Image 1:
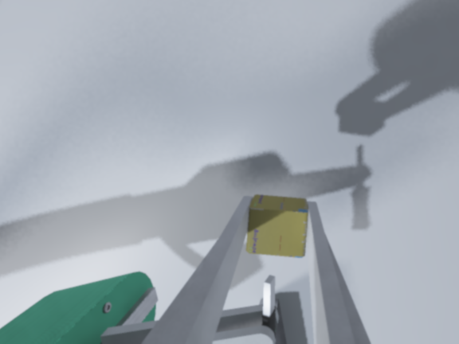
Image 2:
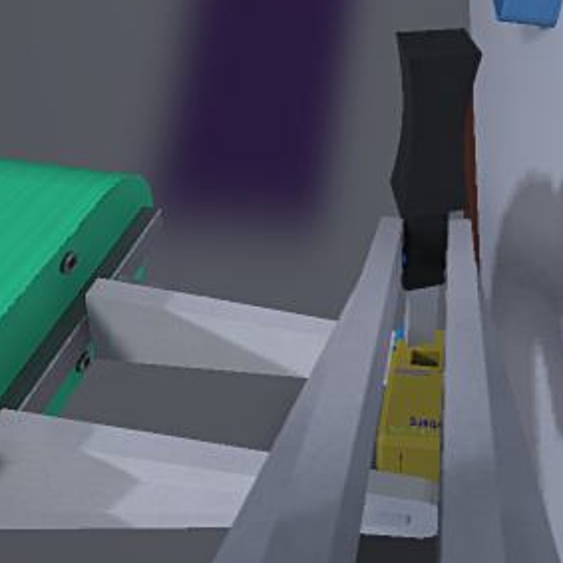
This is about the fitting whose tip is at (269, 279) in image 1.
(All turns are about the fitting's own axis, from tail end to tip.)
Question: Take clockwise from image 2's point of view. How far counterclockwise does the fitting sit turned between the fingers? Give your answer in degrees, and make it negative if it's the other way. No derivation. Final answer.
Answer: 17

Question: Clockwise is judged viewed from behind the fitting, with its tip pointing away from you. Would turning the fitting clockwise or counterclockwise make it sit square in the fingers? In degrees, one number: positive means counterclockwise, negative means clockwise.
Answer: -17

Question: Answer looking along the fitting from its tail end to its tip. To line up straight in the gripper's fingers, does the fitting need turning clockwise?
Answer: yes

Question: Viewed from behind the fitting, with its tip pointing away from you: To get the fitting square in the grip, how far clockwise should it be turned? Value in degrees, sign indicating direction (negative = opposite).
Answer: 17
